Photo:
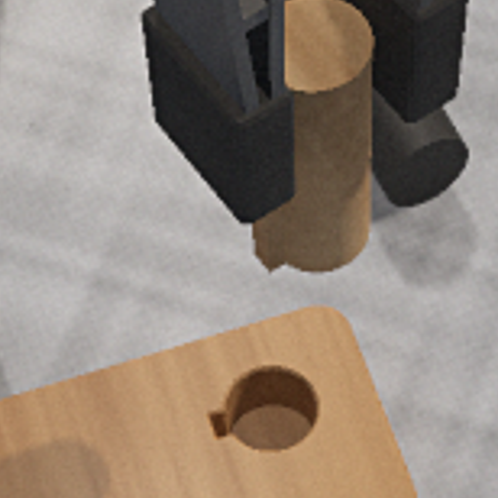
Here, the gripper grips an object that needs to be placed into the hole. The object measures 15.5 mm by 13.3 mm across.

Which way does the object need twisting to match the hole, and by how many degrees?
Clockwise, 17.1°
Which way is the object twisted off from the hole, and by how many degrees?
Counterclockwise, 17.1°
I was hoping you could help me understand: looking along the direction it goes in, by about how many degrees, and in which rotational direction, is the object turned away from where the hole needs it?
17.1° counterclockwise
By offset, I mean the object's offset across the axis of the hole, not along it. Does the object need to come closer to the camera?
Yes.
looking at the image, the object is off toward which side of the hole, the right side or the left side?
the right side
